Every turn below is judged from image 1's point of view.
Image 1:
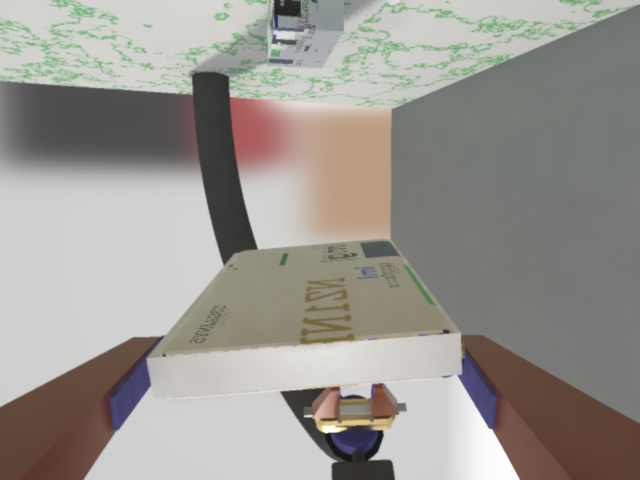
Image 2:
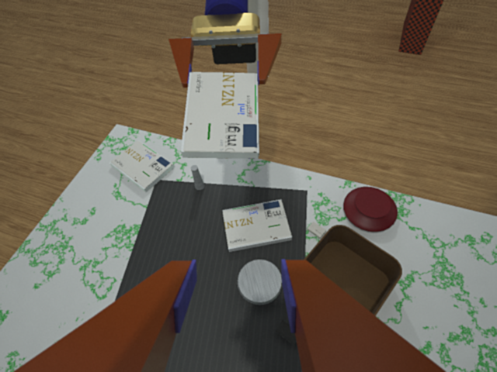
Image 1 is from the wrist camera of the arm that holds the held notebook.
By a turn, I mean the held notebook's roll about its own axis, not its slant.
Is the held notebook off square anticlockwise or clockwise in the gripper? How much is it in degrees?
Anticlockwise, 5°
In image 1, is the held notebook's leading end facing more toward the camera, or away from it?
Away
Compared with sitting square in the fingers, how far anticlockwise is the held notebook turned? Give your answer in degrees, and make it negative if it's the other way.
+5
